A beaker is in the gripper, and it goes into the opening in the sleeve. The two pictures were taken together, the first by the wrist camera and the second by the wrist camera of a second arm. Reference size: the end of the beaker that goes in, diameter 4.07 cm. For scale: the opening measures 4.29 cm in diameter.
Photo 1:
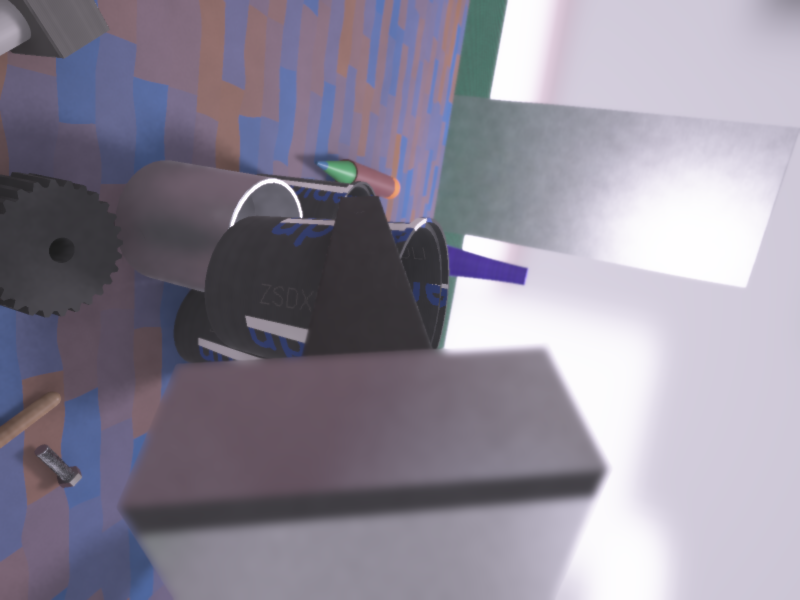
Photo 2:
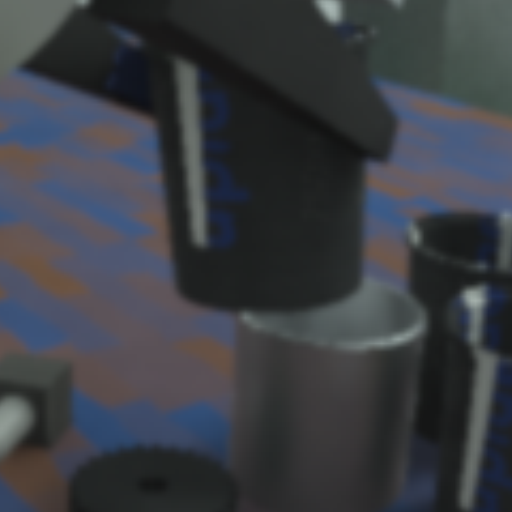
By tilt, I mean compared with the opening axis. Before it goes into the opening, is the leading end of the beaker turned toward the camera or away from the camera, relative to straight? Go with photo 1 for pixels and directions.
away
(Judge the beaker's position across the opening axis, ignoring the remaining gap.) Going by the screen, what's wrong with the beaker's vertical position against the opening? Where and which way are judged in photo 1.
It's low
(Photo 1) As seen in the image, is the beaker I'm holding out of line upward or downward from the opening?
downward
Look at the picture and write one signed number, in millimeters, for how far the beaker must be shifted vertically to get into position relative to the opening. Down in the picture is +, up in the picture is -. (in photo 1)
-13.9 mm
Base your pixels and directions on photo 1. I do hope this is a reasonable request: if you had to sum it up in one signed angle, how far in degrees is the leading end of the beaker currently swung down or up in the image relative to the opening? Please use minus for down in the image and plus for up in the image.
-4.1°
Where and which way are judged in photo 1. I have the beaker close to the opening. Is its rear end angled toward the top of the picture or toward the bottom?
Top
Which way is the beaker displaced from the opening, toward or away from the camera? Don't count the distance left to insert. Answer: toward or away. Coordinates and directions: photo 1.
toward
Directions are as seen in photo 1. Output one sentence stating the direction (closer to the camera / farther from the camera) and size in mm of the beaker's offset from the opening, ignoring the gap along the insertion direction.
The beaker is 23.0 mm closer to the camera.
